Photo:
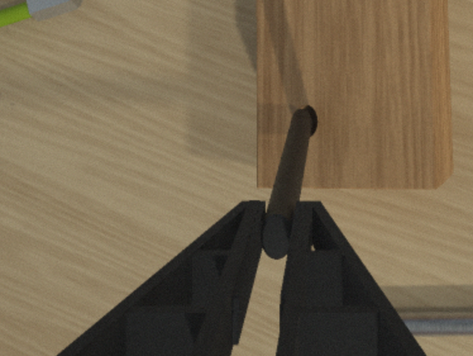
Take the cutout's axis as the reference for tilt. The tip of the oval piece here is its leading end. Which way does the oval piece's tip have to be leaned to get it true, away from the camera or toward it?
Toward
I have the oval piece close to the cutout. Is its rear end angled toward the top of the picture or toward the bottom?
Bottom
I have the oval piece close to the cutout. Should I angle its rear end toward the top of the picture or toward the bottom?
Top
